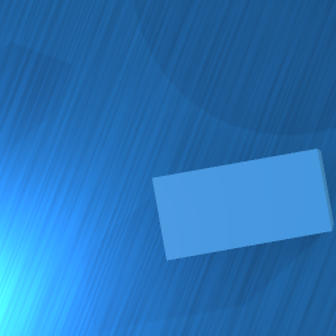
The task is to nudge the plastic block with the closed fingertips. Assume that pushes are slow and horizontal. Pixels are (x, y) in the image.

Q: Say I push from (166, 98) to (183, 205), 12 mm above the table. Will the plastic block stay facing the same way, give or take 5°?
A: No.
